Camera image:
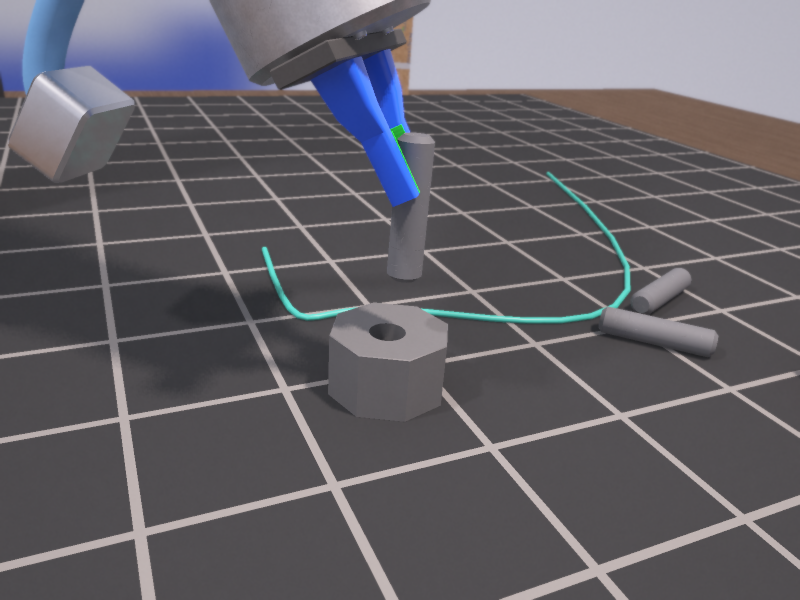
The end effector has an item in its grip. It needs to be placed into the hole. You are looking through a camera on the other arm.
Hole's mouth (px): [387, 331]
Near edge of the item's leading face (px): [403, 282]
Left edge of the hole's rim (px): [369, 330]
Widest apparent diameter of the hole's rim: 37 px
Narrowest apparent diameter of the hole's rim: 18 px
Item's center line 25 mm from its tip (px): [409, 212]
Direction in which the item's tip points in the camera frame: [-0.08, 0.93, 0.37]
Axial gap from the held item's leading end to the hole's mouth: 23.1 mm
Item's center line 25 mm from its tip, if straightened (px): [408, 213]
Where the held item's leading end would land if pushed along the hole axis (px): [399, 333]

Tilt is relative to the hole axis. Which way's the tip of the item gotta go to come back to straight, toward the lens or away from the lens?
Away

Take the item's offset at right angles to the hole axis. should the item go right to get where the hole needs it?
no

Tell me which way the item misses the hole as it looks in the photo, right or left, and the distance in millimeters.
Right, 4.8 millimeters

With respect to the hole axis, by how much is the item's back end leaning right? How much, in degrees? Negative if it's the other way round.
1
